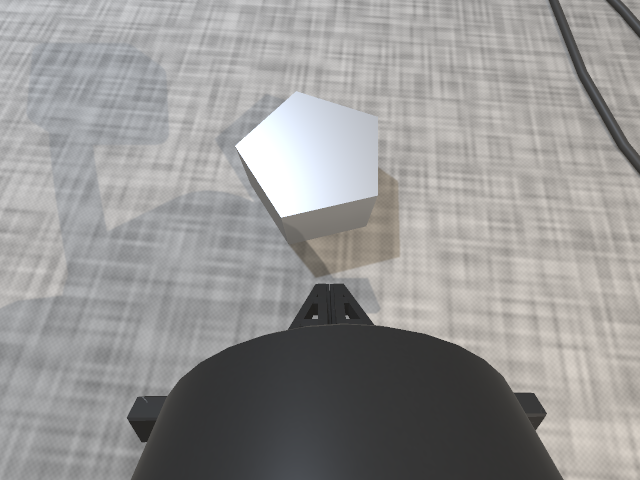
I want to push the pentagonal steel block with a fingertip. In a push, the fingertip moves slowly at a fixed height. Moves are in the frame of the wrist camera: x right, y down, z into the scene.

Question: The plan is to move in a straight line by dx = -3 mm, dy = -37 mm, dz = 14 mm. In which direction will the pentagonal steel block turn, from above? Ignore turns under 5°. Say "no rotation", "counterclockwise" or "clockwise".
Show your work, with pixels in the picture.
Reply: The push goes from (329, 287) to (320, 197).
In the picture, it goes mostly up.
The center of mass is at (314, 171). Projected to the push's height, it's at (313, 162).
The push's line passes through the center of mass.
Pushing up, through the center of mass, slides it with almost no turn.
Answer: no rotation
